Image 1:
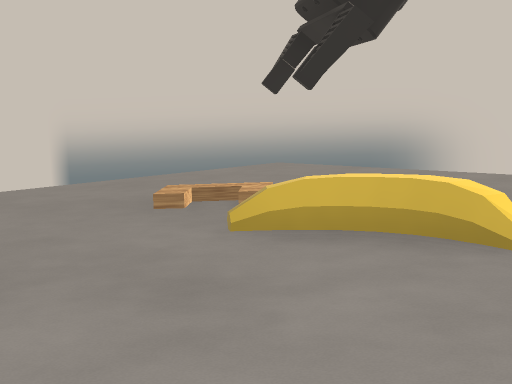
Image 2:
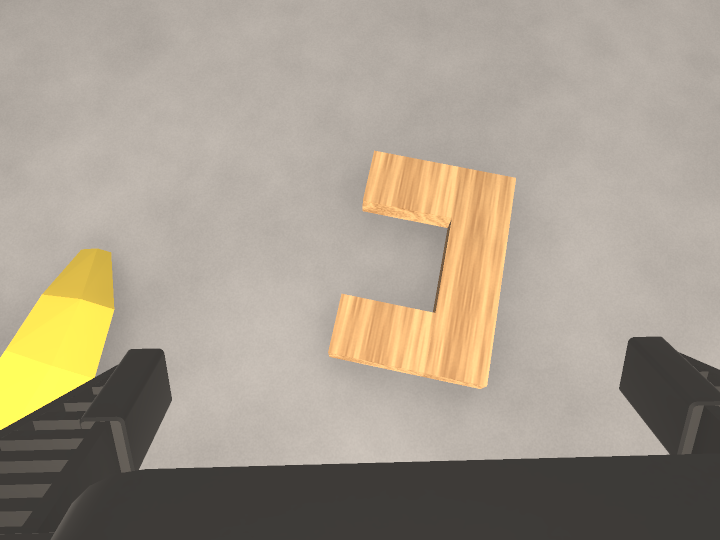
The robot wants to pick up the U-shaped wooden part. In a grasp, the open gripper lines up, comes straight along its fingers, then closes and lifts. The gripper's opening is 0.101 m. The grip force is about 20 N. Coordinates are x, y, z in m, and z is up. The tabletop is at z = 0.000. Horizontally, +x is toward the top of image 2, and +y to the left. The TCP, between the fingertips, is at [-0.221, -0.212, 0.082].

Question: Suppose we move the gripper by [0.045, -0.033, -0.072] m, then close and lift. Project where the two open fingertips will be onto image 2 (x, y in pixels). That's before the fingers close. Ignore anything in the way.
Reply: [333, 274] and [605, 268]

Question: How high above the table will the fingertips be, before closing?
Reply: 0.010 m

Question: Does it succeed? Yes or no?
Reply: Yes

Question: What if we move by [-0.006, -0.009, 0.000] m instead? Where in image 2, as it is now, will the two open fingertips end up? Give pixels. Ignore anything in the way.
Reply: [206, 401] and [665, 390]

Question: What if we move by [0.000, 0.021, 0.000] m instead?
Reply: [73, 375] and [529, 363]
